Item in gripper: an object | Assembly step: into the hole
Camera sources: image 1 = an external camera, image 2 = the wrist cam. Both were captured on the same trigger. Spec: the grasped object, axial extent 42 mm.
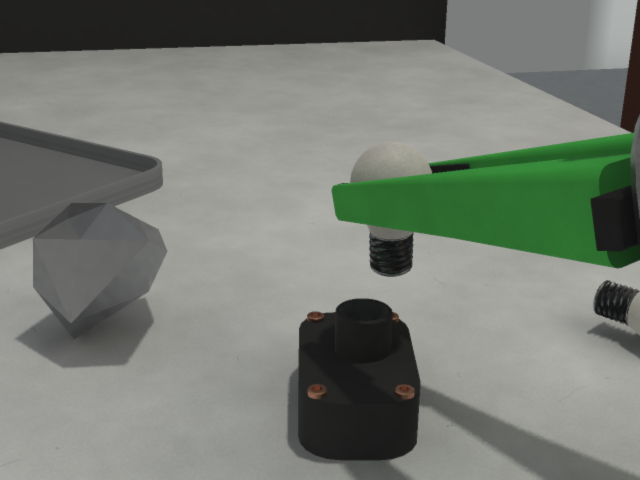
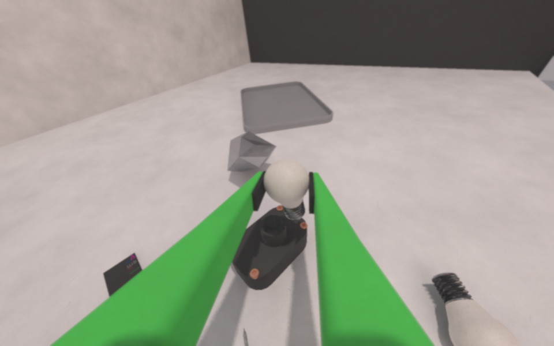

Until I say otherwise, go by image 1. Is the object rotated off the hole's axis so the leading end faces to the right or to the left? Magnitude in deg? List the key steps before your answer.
Leading end at [391, 266]
30 mm back along its center line: [391, 182]
If it were straight, that would be at [395, 176]
The difference has a component of 3.5 px to the left
At about 3.29 px/mm, that's 3.5 / 3.29 = 1.1 mm
Its back end leans asin(1.1 / 30) = 2° that way, so its leading end points to the right
Answer: 2 degrees right

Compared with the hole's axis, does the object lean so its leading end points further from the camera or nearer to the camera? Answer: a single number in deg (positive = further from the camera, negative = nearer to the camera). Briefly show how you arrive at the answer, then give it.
If it were straight, the object would be seen about 67° from end-on
It's seen about 58° from end-on
Its back end leans 67 - 58 = 9° nearer to the camera, so its leading end points further from the camera
Answer: +9

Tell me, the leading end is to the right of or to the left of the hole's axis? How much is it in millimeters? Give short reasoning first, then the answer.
Leading end at [391, 266], hole at [364, 310]
Gap along the axis ≈ 9.2 mm
Pushed straight in, it lands at [389, 292]
Its miss has a component of 25.1 px to the right
Scale that way ≈ 3.17 px/mm
Offset = 25.1 / 3.17 = 7.9 mm
Answer: 7.9 mm right

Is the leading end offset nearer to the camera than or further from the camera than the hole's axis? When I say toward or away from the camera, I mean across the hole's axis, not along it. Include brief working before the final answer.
Image 1: leading end at [391, 266], hole at [364, 310]
Image 2: leading end at [295, 211], hole at [272, 224]
Let g be the gap along the axis, d the offset away from image 1's camera, and s the offset to the right in image 1
s ≈ 7.9 mm
In image 1 it looks 14.3 mm out along the axis: 0.9 g + 0.44 d - 0.01 s = 14.3
In image 2 it looks 15.9 mm across the axis (right is positive): 0.86 d + 0.51 s = 15.9
Solving: g = 9.2 mm, d = 13.8 mm
Answer: further
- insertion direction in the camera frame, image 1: [-0.01, 0.93, 0.37]
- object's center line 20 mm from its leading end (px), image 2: [289, 192]
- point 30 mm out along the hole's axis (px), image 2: [267, 193]
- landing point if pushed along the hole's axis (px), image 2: [295, 220]

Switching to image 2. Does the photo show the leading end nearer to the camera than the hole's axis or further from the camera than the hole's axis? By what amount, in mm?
1.8 mm further

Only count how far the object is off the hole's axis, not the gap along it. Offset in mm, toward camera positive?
-1.8 mm

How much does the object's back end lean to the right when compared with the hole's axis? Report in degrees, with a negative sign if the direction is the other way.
-9
